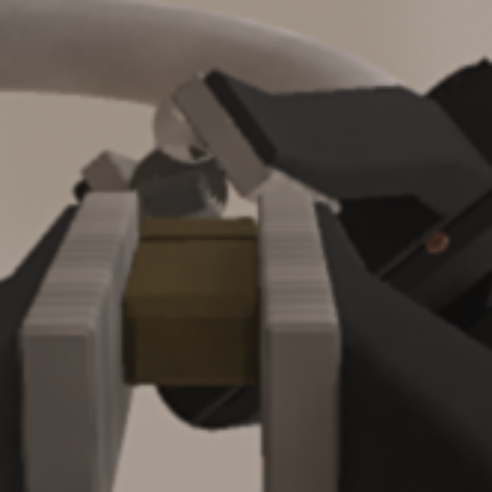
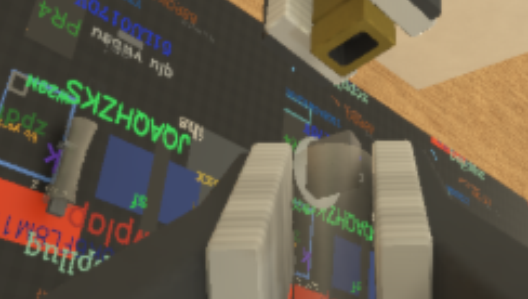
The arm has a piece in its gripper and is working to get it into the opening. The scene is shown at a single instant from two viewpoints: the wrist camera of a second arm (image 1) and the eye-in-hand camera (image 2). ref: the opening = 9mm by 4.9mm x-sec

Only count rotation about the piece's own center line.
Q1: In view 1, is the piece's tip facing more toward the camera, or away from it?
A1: toward
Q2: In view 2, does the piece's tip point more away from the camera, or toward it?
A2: away
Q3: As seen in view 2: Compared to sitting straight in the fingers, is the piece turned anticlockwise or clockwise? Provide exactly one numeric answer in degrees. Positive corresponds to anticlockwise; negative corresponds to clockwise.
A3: 23
